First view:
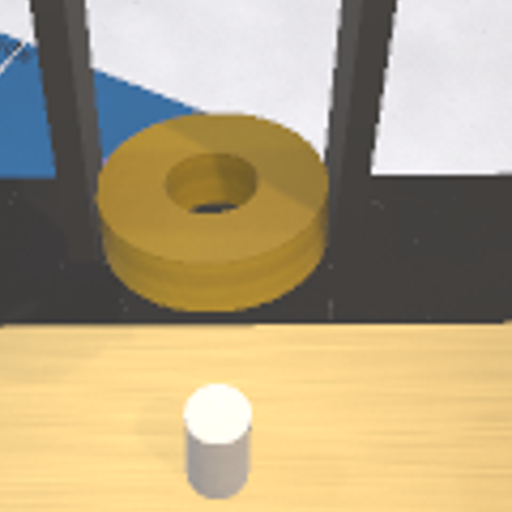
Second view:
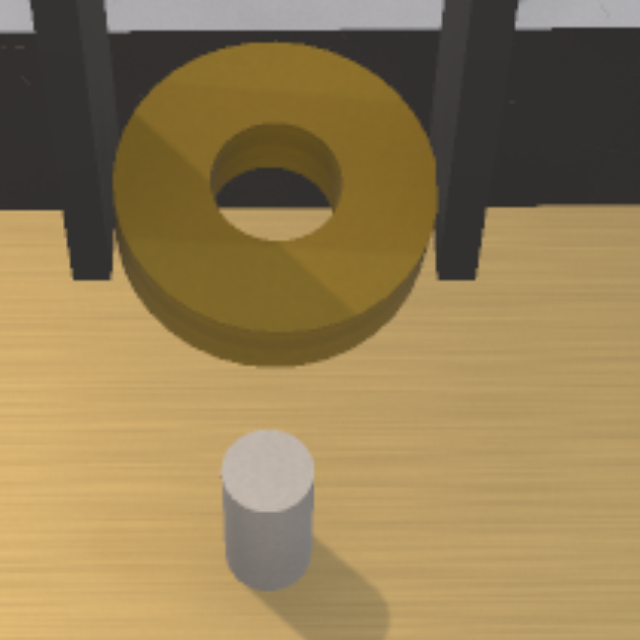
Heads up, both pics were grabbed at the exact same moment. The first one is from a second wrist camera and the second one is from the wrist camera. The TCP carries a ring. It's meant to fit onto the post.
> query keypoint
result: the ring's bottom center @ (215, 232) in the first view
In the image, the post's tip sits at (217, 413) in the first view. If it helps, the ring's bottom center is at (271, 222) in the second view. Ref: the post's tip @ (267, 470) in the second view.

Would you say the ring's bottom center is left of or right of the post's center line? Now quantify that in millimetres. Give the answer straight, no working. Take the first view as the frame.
0 mm
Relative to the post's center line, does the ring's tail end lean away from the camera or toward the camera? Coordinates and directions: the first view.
away
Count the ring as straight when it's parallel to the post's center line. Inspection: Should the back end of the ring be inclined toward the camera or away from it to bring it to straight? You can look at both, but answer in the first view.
The back end should be inclined 11° toward the camera.
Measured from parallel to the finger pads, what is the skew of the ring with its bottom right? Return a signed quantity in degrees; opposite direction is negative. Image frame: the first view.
3
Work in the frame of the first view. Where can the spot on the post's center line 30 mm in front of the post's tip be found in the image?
(218, 309)
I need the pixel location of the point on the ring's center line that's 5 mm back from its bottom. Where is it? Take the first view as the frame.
(213, 203)
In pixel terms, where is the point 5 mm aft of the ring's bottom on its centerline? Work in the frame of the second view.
(274, 198)
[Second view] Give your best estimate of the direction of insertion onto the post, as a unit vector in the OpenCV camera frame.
[0.00, 0.63, 0.77]
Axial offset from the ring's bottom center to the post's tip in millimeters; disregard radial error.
47 mm
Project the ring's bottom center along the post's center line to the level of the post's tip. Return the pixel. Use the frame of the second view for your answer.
(272, 473)
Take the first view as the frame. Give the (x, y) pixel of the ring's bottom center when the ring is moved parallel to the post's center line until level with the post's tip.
(214, 411)
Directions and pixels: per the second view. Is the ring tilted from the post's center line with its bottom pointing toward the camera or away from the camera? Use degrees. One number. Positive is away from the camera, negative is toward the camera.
11
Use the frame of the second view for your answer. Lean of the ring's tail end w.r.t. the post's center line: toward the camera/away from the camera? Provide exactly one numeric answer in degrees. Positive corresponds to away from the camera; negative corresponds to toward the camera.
-11
